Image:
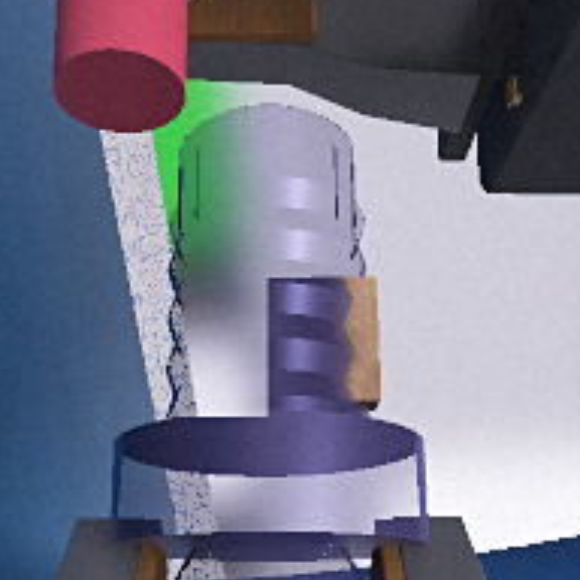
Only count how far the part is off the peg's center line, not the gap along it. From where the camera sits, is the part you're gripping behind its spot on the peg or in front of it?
Behind
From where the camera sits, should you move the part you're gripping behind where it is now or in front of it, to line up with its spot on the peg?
In front
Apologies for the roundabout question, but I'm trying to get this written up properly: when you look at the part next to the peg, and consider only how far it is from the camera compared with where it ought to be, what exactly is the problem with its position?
It's too far from the camera
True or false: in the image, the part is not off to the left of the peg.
True
